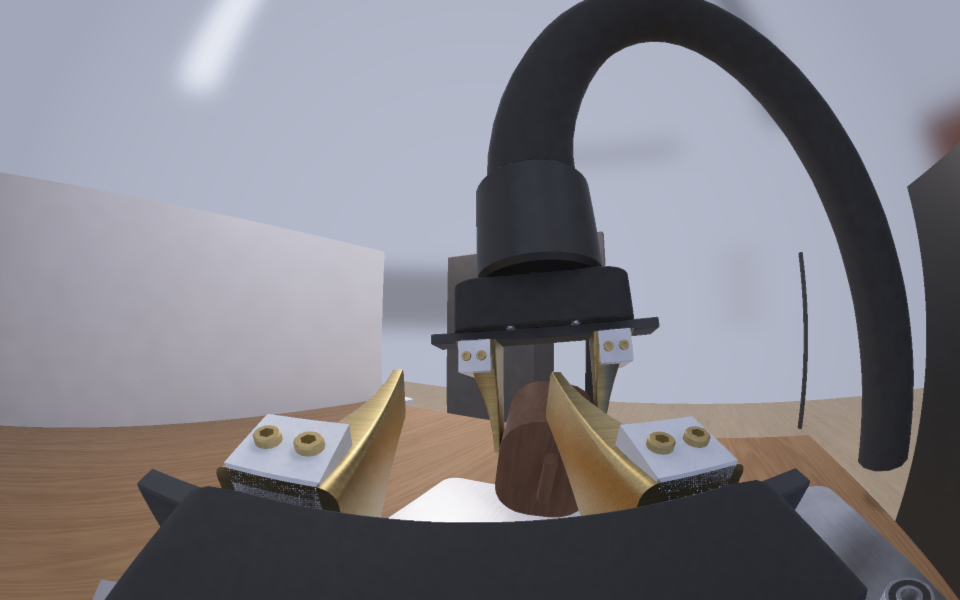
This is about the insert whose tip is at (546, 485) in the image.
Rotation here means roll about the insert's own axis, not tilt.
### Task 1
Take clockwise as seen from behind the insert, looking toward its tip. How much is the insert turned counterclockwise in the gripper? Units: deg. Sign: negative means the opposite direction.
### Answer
11.3
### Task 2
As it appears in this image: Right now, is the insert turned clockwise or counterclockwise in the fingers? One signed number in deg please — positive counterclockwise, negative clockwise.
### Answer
-11.3
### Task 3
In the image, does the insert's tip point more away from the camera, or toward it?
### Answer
toward
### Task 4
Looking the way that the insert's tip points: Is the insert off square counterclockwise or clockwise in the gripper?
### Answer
counterclockwise
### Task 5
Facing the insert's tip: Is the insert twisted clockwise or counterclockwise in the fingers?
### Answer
clockwise
